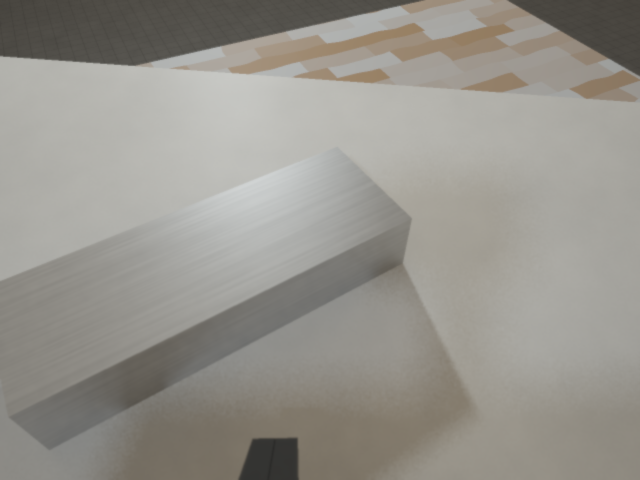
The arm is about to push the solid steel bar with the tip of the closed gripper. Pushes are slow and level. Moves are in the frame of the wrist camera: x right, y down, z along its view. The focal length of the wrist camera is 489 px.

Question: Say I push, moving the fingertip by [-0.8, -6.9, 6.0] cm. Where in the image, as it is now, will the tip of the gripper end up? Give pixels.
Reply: [269, 197]

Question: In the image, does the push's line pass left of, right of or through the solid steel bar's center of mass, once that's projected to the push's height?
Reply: Right of it

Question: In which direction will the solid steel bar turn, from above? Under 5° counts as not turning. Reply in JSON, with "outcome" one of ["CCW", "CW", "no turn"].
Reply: {"outcome": "CCW"}

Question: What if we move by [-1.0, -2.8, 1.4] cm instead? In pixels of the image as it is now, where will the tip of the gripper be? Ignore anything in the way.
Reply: [243, 331]

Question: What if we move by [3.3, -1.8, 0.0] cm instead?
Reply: [410, 383]

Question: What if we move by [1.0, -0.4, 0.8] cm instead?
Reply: [319, 428]

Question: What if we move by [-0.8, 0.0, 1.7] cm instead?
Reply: [253, 430]

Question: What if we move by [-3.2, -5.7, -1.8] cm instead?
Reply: [114, 219]

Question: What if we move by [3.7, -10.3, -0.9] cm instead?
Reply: [438, 17]
